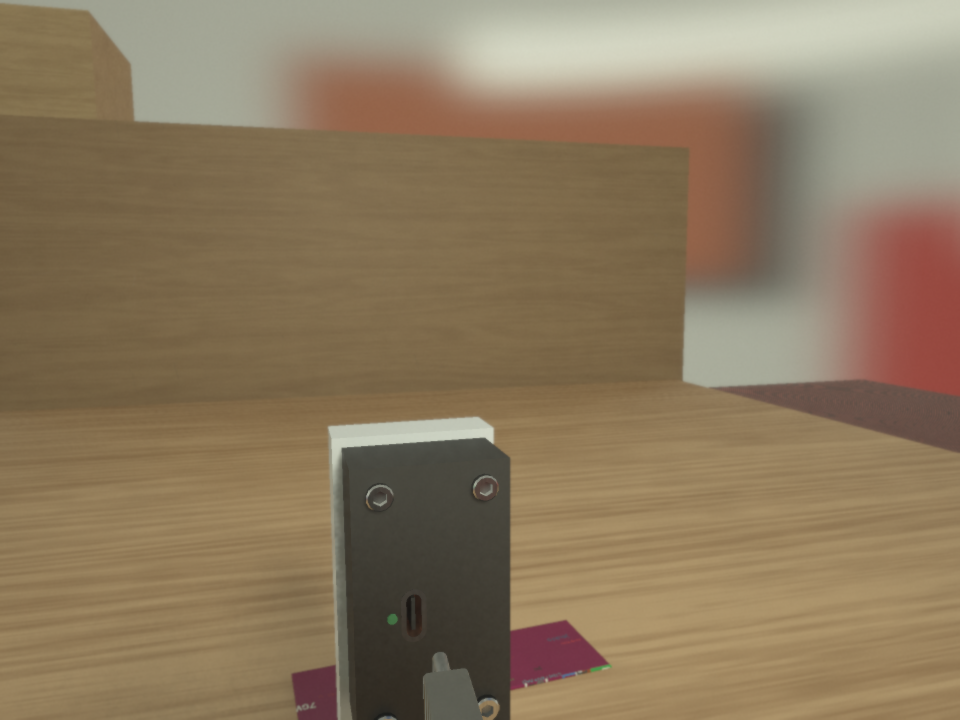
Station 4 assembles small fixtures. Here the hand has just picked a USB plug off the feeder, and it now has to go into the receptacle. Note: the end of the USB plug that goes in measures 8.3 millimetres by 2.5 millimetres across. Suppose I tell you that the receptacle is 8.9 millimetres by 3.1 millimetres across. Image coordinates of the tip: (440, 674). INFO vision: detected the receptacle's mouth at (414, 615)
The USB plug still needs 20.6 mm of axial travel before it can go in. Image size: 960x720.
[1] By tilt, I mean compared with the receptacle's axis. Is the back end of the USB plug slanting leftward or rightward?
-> It slants leftward.
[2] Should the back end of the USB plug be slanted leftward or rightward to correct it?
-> It should be slanted rightward.
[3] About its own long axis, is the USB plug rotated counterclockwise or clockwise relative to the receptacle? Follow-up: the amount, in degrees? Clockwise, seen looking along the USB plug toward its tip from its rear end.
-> Counterclockwise, 1°
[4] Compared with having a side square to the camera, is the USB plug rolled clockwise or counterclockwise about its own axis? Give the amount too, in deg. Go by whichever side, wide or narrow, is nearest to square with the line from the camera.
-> Clockwise, 11°
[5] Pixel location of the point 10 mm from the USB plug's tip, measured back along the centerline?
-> (448, 711)
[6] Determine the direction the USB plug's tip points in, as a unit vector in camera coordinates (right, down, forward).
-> [-0.19, -0.11, 0.97]
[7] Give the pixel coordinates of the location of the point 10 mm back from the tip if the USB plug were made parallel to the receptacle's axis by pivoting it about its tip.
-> (453, 710)
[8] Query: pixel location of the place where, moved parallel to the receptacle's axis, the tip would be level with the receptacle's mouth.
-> (417, 616)
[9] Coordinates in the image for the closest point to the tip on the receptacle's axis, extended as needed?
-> (435, 673)
